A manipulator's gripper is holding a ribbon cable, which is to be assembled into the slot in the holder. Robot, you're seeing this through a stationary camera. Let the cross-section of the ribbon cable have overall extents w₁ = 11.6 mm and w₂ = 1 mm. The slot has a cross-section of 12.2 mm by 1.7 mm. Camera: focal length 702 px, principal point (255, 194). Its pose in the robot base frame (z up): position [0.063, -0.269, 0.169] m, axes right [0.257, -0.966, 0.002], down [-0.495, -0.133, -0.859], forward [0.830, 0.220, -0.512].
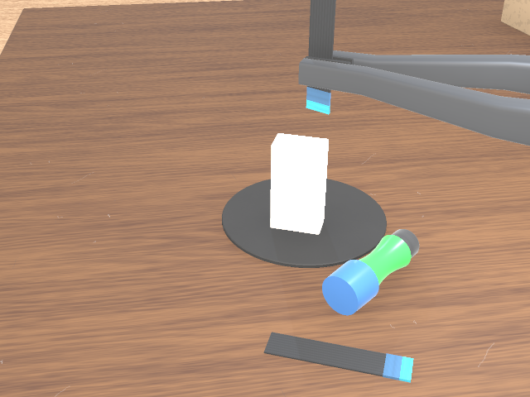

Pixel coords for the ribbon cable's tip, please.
(317, 110)

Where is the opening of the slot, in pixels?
(300, 142)

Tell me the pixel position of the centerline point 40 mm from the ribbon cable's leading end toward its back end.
(322, 21)

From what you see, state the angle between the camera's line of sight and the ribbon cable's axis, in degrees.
65°

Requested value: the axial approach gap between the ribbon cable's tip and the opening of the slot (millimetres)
15 mm

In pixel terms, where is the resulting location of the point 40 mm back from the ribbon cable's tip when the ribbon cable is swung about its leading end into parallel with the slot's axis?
(322, 21)

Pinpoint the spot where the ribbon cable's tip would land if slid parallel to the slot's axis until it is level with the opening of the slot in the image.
(316, 141)

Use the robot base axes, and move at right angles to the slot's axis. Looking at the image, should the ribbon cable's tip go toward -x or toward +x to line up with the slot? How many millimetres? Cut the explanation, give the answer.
-x, 3 mm

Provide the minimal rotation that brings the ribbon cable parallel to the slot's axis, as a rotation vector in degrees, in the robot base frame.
[0, 1, 0]

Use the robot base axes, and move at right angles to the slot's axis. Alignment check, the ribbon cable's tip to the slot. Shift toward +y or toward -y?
+y

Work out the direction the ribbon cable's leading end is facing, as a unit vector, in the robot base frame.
[0.02, 0.00, -1.00]

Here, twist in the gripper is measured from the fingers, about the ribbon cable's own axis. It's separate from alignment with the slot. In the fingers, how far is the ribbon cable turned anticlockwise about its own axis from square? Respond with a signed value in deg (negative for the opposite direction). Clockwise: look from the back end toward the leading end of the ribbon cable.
-15

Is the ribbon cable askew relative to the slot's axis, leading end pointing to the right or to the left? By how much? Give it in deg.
0°

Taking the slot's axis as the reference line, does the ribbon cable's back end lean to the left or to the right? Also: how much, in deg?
0°

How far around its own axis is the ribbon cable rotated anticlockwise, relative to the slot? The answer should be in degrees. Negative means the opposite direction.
-21

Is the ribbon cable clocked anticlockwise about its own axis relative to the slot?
No

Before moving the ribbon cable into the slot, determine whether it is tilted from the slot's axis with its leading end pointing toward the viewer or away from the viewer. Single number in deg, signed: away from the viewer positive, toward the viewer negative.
1
